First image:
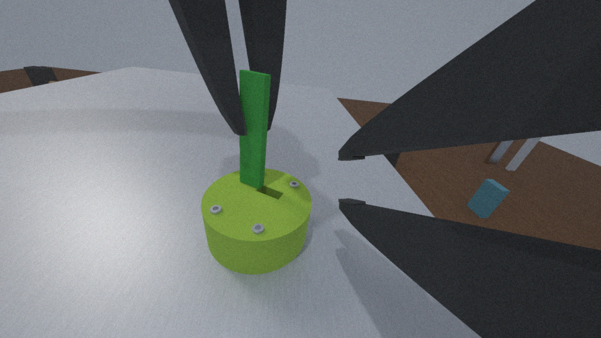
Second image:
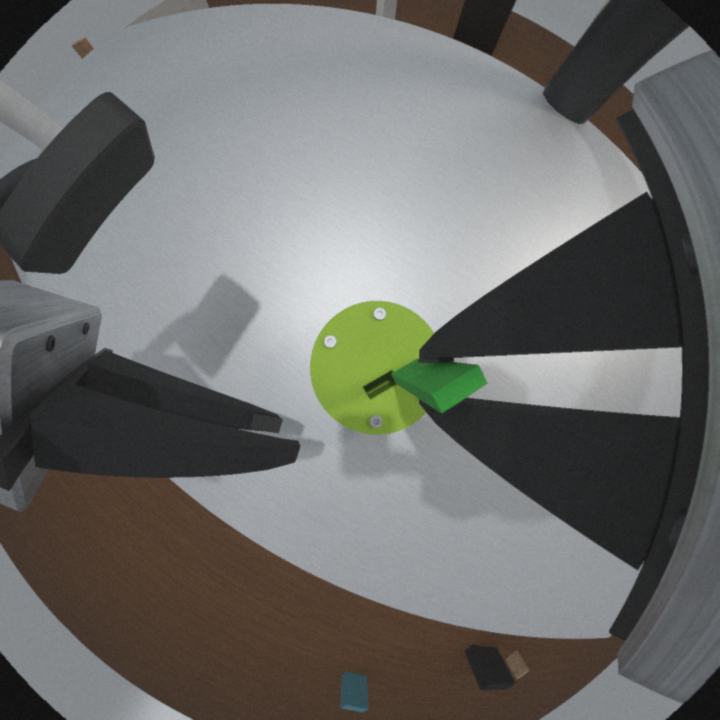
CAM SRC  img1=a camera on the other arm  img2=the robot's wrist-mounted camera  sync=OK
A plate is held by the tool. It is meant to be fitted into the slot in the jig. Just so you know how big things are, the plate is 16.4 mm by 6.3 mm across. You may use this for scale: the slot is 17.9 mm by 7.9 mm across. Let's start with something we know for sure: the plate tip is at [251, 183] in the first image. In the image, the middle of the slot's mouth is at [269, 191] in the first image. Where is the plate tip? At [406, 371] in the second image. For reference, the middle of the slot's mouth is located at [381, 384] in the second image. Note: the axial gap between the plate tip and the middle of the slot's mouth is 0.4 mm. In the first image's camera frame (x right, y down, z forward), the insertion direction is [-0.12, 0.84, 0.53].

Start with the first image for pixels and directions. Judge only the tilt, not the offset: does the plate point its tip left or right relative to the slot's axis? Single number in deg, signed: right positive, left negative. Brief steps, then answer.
Tip at [251, 183]
50 mm back along its center line: [253, 115]
If it were straight, that would be at [251, 116]
The difference has a component of 2.7 px right
At about 1.7 px/mm, that's 2.7 / 1.7 = 1.6 mm
Its back end leans asin(1.6 / 50) = 2° that way, so its tip points left
Answer: -2

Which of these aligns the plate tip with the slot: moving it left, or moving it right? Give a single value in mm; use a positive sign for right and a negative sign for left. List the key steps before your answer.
Tip at [251, 183], slot at [269, 191]
Gap along the axis ≈ 0.4 mm
Pushed straight in, it lands at [251, 183]
Its miss has a component of 18.2 px left
Scale that way ≈ 1.42 px/mm
Offset = 18.2 / 1.42 = 12.8 mm
Answer: 12.8

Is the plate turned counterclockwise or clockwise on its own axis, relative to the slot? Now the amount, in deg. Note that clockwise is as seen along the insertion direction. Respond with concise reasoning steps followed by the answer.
Across its tip, its midline runs from [242, 179] to [261, 187]
Matched to the slot, that would run from [242, 179] to [261, 187]
So it's rolled about 0°
Answer: 0 degrees

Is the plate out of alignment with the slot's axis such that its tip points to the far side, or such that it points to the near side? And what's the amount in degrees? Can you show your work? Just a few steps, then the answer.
Tip at [251, 183]
50 mm back along its center line: [253, 115]
If it were straight, that would be at [251, 116]
The difference has a component of 1.5 px to the far side
At about 0.56 px/mm, that's 1.5 / 0.56 = 2.7 mm
Its back end leans asin(2.7 / 50) = 3° that way, so its tip points to the near side
Answer: Near side, 3 degrees

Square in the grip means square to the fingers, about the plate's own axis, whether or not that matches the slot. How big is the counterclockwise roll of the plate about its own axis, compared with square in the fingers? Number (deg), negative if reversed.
30

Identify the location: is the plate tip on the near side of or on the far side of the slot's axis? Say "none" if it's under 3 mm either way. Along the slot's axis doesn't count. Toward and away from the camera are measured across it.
Far side

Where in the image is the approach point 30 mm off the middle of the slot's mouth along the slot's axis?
[271, 154]

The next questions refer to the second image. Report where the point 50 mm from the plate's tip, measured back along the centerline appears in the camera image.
[435, 380]

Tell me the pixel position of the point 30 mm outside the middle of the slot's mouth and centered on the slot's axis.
[387, 389]

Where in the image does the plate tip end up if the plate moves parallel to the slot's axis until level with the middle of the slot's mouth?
[406, 371]
